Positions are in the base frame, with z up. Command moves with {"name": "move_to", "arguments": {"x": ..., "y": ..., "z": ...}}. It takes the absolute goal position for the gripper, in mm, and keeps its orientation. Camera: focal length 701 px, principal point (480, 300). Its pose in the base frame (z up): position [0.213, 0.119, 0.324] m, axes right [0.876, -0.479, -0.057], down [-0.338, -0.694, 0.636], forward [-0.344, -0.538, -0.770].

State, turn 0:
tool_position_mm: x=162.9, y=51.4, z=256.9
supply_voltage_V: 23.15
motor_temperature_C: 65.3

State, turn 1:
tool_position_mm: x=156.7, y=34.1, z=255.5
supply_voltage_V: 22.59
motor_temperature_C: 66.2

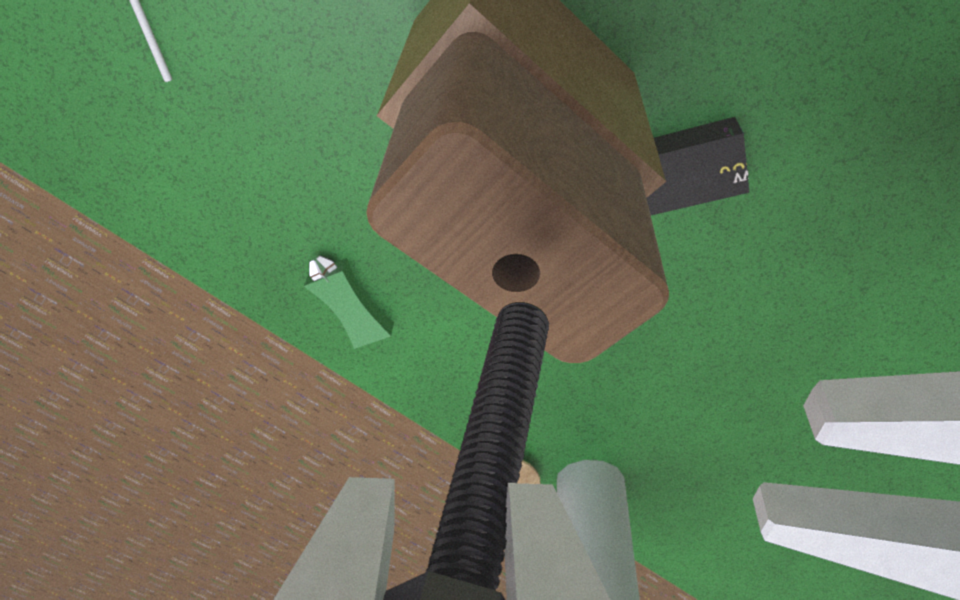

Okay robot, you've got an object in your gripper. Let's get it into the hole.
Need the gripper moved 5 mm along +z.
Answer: {"name": "move_to", "arguments": {"x": 156.7, "y": 34.1, "z": 260.5}}

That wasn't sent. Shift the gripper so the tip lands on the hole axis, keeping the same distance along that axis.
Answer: {"name": "move_to", "arguments": {"x": 151.1, "y": 27.7, "z": 255.5}}
